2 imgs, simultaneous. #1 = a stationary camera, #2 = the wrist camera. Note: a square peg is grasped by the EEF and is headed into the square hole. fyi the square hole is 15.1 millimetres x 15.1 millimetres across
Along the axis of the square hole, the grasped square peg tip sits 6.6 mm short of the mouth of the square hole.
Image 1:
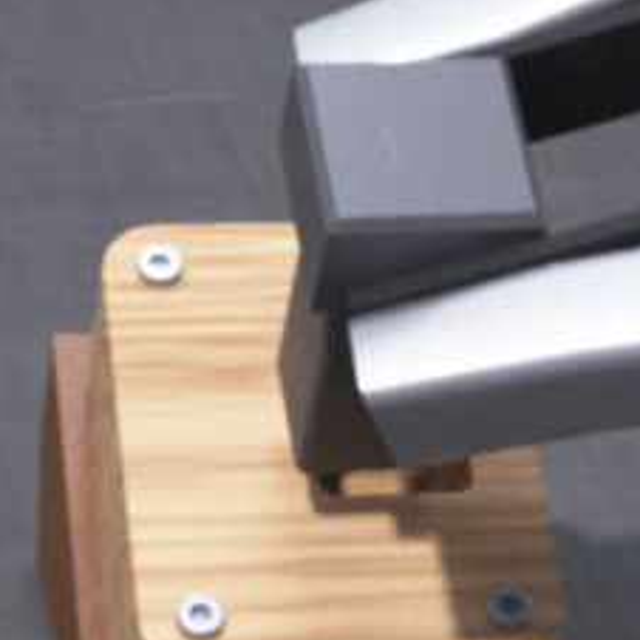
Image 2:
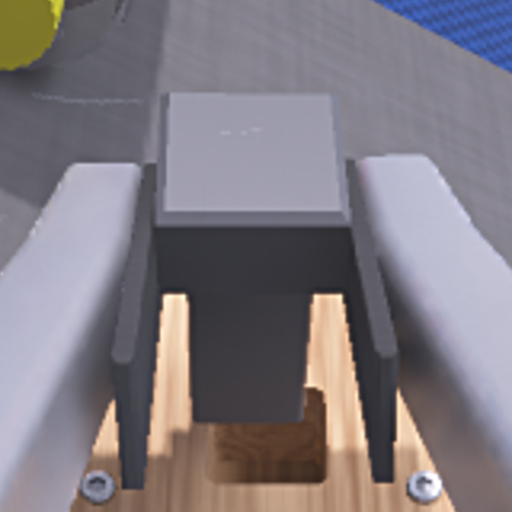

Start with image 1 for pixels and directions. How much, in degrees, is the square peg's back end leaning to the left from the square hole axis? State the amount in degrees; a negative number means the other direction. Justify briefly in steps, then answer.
Tip at [357, 411]
30 mm back along its center line: [403, 209]
If it were straight, that would be at [403, 217]
The difference has a component of 1.9 px to the left
At about 11.32 px/mm, that's 1.9 / 11.32 = 0.2 mm
Its back end leans asin(0.2 / 30) = 0° that way
Answer: 0
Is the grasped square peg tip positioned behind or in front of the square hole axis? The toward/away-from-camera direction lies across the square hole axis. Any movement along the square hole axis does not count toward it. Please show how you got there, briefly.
Image 1: tip at [357, 411], square hole at [387, 427]
Image 2: tip at [246, 378], square hole at [266, 434]
Let g be the gap along the axis, d the offset away from image 1's camera, and s the offset to the right in image 1
s ≈ -3.2 mm
In image 1 it looks 0.8 mm out along the axis: 0.58 g + 0.81 d + 0.01 s = 0.8
In image 2 it looks 7.2 mm out along the axis: 0.55 g - 0.27 d - 0.79 s = 7.2
Solving: g = 6.7 mm, d = -3.7 mm
Answer: In front
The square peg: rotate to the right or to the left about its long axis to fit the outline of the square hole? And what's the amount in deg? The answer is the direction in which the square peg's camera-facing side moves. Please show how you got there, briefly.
Across its tip, its midline runs from [285, 414] to [428, 407]
Matched to the square hole, that would run from [285, 412] to [429, 409]
So it's rolled about 2° to the right
Answer: Left, 2 deg
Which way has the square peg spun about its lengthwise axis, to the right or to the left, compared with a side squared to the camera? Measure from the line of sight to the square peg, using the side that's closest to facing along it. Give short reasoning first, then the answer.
Across its tip, its midline runs from [285, 414] to [428, 407]
Square to the camera, that would run from [285, 393] to [428, 428]
So it's rolled about 20° to the right
Answer: Right
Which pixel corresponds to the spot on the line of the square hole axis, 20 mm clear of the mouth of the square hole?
[418, 304]
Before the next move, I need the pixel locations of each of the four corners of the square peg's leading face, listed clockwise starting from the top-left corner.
[274, 354], [416, 349], [441, 468], [296, 474]
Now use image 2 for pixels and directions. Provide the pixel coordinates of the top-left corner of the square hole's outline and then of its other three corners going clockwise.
[208, 387], [325, 386], [328, 484], [205, 484]
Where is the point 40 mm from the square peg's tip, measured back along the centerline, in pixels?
[251, 150]
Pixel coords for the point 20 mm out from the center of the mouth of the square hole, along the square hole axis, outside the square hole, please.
[266, 339]
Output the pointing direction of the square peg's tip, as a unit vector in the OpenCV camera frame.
[-0.04, 0.79, 0.61]
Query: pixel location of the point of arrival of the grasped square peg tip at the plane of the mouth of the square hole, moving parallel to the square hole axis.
[246, 407]
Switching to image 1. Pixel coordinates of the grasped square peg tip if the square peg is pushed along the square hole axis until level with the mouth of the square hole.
[347, 450]
